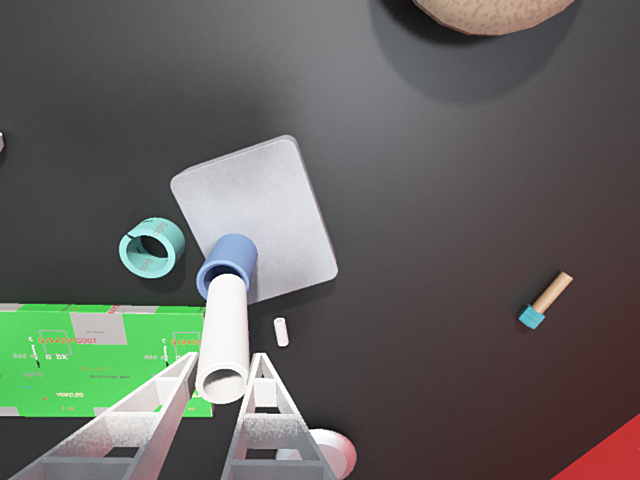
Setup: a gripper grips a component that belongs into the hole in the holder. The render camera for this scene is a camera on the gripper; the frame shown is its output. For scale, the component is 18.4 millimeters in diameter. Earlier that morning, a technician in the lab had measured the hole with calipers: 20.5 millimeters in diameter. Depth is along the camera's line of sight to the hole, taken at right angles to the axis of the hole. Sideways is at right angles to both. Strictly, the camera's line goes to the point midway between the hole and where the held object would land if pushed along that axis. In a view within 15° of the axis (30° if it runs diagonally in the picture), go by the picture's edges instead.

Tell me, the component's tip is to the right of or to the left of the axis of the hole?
right
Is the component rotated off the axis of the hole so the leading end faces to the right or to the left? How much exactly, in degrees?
left, 9°
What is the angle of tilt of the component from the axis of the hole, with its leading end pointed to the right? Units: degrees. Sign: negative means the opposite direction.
-9
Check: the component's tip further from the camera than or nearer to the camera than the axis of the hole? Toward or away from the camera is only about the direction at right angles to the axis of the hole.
nearer
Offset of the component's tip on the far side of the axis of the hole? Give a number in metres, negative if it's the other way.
-0.0016
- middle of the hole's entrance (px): [222, 284]
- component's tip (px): [227, 290]
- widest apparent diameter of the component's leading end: 38 px
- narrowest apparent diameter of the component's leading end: 32 px
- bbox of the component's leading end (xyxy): [208, 274, 246, 306]
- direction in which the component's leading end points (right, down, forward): [-0.21, -0.38, 0.90]
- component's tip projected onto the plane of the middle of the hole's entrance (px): [230, 284]
